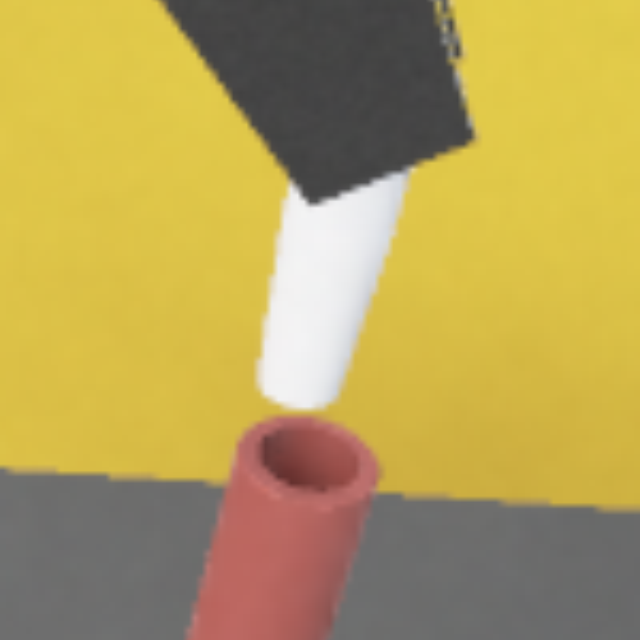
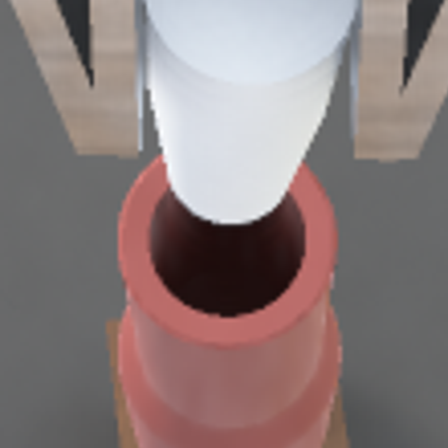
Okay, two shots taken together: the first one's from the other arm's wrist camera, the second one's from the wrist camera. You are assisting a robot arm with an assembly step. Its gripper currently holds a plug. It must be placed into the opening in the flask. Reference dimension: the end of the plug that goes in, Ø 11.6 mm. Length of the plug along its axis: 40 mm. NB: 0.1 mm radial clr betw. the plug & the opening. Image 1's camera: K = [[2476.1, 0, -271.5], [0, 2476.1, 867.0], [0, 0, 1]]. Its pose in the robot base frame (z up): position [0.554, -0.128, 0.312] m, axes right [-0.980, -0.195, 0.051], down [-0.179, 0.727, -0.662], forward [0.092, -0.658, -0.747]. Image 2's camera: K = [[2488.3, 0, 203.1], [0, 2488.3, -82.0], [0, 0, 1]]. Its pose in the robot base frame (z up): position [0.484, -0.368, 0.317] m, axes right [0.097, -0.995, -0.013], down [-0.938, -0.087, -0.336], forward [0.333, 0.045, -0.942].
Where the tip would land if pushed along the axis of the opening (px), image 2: [230, 194]
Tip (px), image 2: [230, 162]
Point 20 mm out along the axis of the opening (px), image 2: [226, 174]
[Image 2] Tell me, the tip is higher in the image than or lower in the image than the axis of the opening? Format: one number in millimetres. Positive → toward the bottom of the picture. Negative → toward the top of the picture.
-3.4
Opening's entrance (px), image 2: [227, 238]
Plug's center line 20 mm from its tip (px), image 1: [336, 228]
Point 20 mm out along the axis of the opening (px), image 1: [350, 314]
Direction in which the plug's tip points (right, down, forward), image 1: [-0.04, 0.69, 0.72]
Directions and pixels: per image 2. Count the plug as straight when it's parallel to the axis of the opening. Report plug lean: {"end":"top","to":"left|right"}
{"end":"top","to":"right"}
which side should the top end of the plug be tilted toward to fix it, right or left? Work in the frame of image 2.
left
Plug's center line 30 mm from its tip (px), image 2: [245, 32]
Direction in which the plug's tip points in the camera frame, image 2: [-0.02, 0.35, 0.94]
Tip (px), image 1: [298, 384]
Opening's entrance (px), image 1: [308, 458]
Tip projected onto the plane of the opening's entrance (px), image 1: [279, 453]
